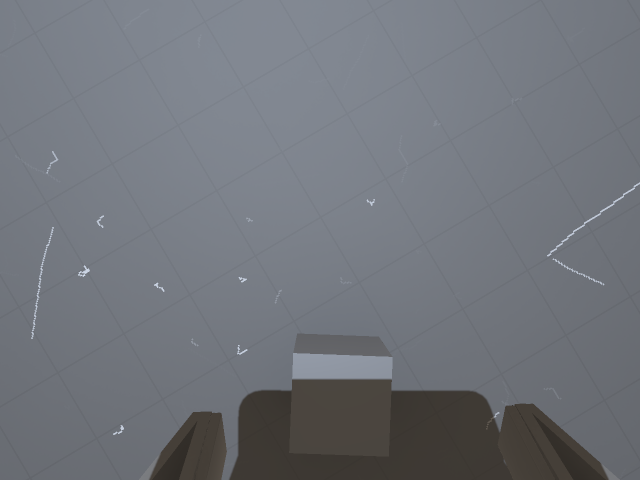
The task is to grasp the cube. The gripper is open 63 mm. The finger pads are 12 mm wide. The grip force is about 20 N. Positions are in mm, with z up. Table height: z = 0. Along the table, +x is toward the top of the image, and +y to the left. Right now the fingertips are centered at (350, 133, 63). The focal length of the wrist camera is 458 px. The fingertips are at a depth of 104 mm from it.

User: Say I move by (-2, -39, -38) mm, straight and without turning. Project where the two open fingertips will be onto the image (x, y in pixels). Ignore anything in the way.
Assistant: (375, 388) and (577, 383)

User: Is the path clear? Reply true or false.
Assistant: false

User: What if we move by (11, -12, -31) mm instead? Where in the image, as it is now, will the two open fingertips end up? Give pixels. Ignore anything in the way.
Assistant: (285, 349) and (498, 344)

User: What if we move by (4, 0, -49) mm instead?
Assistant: (253, 360) and (441, 355)

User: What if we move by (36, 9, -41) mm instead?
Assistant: (221, 263) and (419, 259)

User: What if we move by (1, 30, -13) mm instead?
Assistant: (116, 408) and (363, 402)

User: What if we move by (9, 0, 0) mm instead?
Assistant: (224, 392) and (500, 386)
